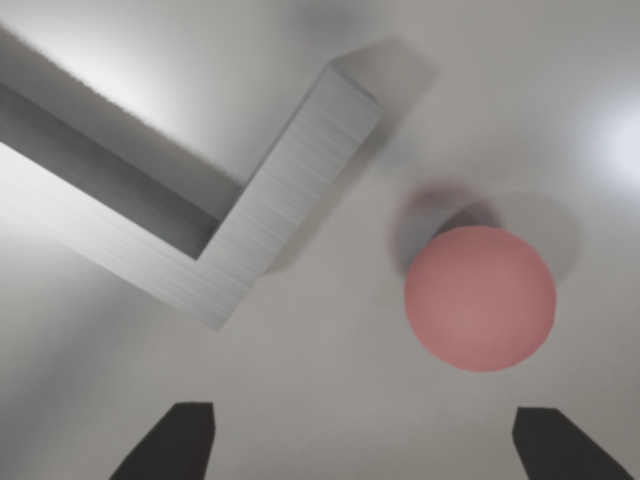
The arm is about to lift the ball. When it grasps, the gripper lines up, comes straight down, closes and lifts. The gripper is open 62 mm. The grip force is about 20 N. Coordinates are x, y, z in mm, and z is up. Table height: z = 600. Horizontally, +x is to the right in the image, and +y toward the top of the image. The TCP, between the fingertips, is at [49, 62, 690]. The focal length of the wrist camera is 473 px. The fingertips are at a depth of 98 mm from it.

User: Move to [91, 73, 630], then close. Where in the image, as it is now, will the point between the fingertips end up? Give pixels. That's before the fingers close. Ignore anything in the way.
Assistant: [484, 246]

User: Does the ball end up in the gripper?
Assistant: No

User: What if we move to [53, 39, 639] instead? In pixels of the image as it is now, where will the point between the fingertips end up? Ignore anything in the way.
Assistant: [361, 353]

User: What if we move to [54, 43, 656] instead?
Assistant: [368, 376]

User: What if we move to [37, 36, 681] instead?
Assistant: [308, 468]
